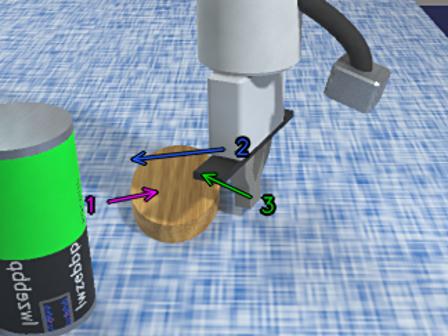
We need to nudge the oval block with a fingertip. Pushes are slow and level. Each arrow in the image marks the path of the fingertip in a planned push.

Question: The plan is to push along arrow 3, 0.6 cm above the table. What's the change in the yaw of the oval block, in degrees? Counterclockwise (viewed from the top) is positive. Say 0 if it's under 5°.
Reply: 22
